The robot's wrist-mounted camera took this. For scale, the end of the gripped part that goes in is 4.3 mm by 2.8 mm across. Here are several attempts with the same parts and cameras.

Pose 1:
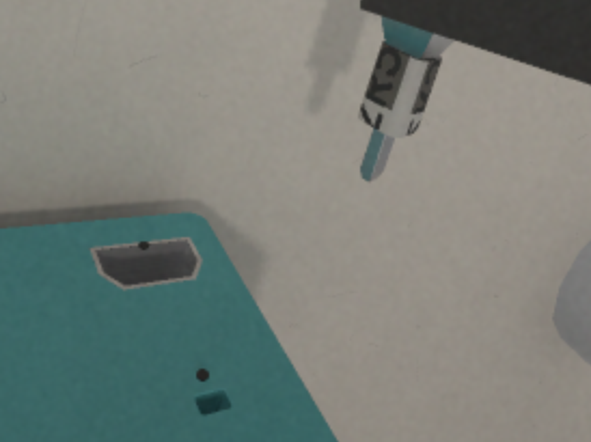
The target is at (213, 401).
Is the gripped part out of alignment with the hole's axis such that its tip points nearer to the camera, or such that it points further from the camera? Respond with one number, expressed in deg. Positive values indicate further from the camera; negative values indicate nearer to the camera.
-2.2
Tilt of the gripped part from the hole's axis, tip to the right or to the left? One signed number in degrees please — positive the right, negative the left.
-0.2
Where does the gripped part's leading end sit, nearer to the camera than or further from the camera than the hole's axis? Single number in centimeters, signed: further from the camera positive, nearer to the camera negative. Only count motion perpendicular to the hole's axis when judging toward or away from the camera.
+2.7
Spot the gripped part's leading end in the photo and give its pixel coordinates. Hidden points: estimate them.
(369, 178)

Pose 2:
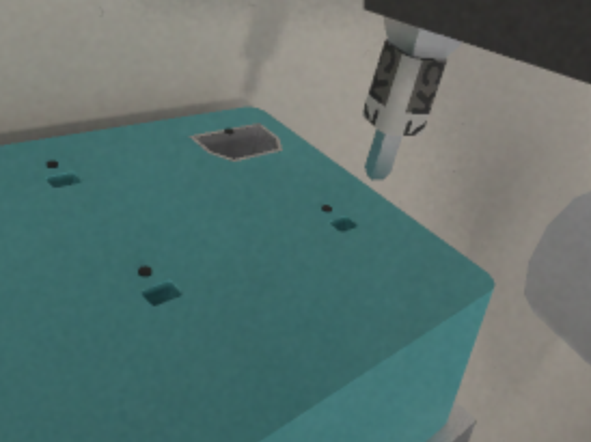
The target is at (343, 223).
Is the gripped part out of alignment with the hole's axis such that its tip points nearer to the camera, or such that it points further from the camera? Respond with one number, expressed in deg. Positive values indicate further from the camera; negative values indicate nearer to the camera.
-1.4
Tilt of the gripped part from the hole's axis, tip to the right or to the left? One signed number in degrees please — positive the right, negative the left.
-0.8
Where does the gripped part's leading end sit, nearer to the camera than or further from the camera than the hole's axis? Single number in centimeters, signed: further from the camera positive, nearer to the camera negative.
-0.2
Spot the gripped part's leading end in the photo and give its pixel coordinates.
(375, 177)

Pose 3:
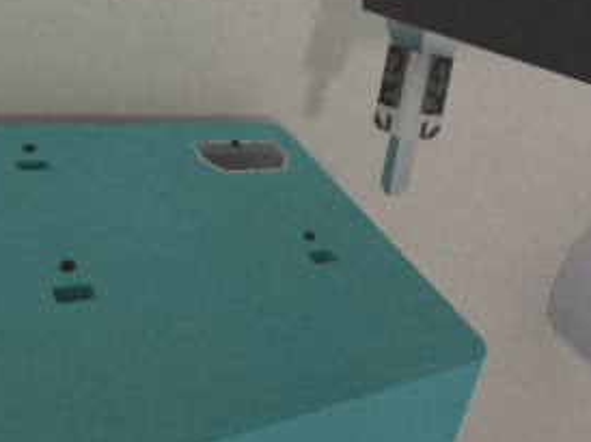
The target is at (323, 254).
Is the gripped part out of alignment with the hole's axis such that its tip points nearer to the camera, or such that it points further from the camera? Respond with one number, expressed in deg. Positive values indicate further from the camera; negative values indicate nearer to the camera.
-10.6
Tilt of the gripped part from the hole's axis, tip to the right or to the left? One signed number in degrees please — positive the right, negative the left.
+6.4
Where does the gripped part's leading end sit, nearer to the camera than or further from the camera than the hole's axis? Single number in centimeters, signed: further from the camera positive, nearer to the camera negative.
+0.7
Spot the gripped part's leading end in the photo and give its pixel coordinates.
(392, 194)

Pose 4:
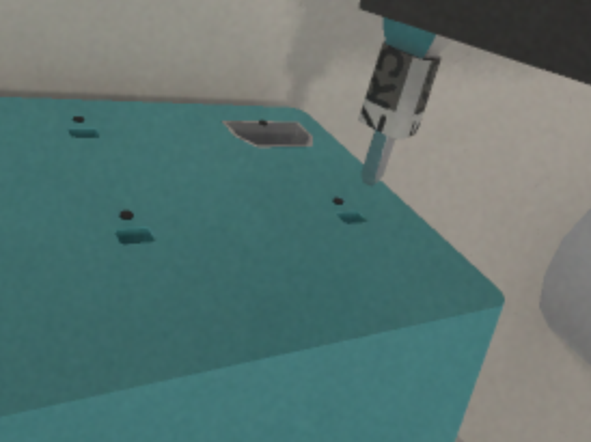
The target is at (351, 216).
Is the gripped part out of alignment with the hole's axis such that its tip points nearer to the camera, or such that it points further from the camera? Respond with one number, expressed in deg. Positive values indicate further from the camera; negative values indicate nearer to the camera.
-2.2
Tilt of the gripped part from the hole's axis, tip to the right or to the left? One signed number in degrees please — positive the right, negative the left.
0.0
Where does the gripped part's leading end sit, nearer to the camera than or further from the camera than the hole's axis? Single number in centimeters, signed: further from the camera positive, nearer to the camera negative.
0.0
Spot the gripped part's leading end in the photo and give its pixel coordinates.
(369, 182)

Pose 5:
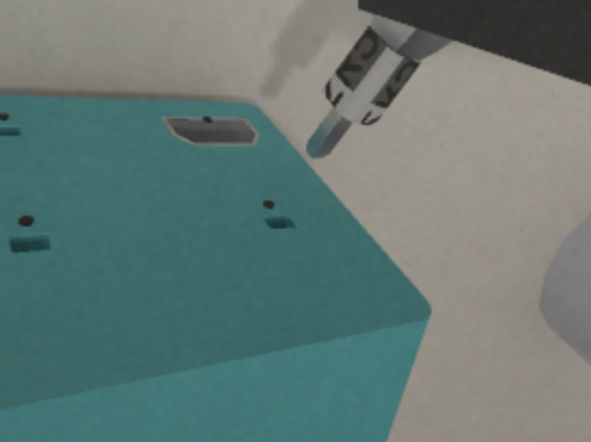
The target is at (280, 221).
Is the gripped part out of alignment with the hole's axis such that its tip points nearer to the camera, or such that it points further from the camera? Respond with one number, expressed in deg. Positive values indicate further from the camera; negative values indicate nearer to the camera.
-1.6
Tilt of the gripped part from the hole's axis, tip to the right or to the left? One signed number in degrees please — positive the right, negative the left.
-18.8
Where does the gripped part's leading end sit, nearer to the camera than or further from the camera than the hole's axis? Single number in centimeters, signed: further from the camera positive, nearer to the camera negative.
+0.7
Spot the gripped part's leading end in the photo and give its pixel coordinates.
(313, 155)

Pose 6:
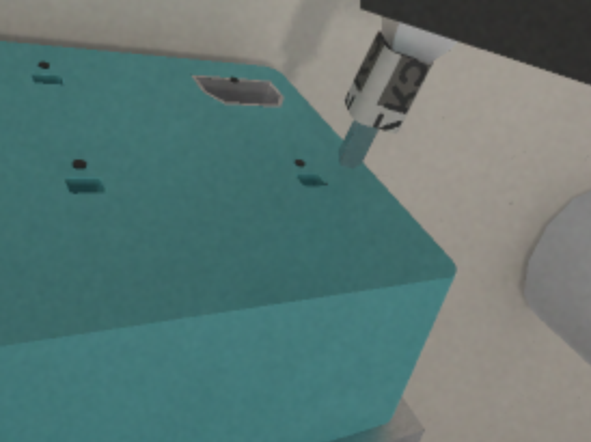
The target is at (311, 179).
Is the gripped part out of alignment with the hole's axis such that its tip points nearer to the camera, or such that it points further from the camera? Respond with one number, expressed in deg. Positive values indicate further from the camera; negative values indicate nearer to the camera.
+1.3
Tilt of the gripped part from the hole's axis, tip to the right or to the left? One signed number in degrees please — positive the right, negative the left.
-4.9
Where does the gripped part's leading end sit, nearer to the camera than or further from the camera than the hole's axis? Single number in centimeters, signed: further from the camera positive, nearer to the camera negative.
+0.5
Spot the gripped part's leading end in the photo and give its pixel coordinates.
(346, 164)

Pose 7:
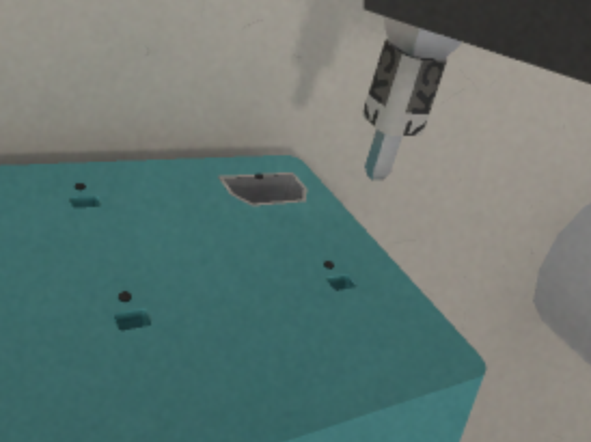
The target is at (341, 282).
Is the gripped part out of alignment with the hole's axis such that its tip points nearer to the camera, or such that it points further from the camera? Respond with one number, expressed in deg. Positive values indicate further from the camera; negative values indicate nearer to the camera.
0.0
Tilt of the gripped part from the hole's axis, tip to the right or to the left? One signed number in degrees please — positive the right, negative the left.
0.0
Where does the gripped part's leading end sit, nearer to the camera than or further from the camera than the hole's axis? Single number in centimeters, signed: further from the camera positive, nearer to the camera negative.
0.0
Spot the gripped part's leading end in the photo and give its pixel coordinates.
(375, 177)

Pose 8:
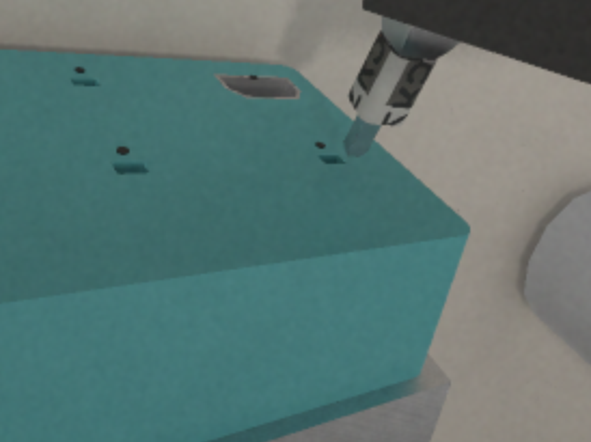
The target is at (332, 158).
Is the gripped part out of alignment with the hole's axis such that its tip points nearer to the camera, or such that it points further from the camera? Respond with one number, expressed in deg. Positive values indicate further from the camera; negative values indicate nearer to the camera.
+9.9
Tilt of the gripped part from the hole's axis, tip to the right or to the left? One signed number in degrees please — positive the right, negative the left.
-8.6
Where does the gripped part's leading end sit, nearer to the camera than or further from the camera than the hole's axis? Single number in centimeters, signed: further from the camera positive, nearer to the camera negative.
-0.1
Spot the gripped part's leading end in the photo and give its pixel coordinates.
(351, 153)
